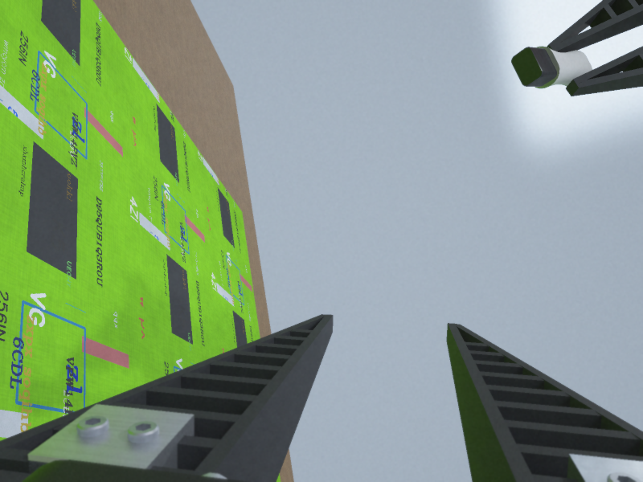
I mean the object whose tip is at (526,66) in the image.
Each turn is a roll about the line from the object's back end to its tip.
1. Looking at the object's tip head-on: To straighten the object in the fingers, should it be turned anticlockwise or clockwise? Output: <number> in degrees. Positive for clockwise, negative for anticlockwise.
-7
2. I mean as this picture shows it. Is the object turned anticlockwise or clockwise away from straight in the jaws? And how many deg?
Clockwise, 7 degrees
